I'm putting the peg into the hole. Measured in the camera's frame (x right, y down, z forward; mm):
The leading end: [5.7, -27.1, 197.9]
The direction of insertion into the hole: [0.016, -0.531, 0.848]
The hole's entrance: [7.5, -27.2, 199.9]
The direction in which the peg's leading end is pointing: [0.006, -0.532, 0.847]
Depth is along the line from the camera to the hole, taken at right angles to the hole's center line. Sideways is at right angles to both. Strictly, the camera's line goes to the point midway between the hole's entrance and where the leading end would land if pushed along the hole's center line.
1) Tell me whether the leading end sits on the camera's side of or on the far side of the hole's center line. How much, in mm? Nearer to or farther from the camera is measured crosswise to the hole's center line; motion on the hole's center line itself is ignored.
1 mm to the camera's side
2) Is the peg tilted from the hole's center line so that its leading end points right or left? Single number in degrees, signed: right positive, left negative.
-1
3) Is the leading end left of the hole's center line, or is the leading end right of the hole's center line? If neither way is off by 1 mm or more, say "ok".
left
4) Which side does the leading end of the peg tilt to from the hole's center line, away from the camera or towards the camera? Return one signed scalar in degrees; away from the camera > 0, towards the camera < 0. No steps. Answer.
0
